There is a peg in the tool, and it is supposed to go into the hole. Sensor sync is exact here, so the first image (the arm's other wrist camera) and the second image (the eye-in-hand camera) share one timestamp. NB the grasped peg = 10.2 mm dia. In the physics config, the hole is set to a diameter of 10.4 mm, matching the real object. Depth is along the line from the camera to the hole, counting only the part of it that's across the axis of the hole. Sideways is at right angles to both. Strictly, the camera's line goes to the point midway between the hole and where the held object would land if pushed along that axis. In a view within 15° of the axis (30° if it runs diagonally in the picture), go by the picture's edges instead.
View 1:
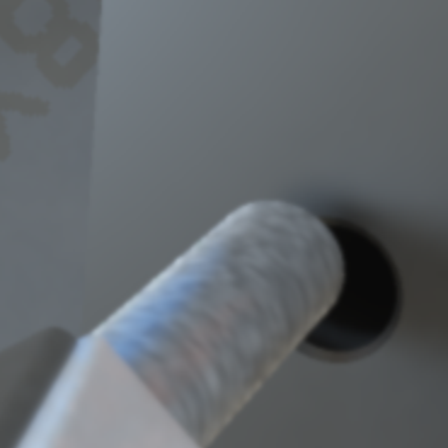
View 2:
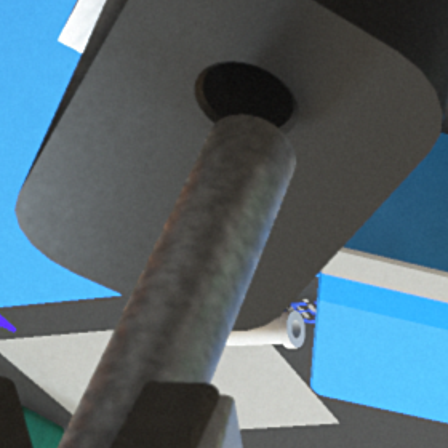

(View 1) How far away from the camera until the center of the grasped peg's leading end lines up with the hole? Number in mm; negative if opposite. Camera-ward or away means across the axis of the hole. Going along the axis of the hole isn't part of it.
-1
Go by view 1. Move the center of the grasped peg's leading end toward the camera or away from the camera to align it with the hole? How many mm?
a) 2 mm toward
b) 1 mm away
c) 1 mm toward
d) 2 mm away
c
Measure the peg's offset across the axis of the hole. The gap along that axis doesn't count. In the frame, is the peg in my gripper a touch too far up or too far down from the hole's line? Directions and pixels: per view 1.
up
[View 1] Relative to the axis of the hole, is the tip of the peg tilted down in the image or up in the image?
Up
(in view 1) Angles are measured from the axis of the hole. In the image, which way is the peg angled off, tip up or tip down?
Tip up
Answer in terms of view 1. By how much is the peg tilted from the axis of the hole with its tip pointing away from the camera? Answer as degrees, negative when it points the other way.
0.4
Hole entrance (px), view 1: (330, 290)
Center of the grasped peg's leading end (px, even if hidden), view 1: (279, 262)
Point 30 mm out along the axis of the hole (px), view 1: (164, 379)
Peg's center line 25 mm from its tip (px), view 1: (164, 376)
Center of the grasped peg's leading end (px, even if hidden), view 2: (253, 149)
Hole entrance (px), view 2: (246, 101)
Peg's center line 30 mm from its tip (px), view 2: (177, 322)
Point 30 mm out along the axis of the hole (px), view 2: (182, 298)
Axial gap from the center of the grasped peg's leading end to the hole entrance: 4 mm
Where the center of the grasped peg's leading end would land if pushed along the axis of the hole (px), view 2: (260, 126)
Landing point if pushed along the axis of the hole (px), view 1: (299, 253)
